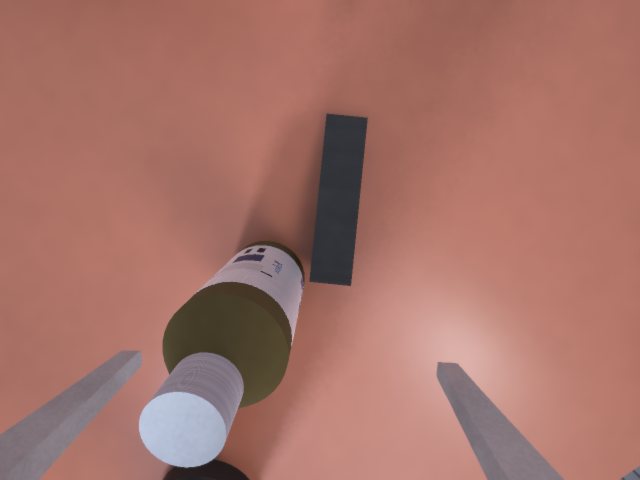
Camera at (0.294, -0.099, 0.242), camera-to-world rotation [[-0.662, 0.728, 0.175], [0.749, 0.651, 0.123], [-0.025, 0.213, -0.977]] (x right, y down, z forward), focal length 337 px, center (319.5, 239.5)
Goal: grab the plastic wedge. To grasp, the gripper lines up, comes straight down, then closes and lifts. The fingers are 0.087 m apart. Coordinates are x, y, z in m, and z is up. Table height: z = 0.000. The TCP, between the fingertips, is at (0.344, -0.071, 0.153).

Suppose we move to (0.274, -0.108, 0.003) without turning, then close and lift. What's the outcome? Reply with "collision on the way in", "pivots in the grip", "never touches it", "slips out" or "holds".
holds

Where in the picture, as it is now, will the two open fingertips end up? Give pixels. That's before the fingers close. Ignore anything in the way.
(275, 132) and (403, 135)
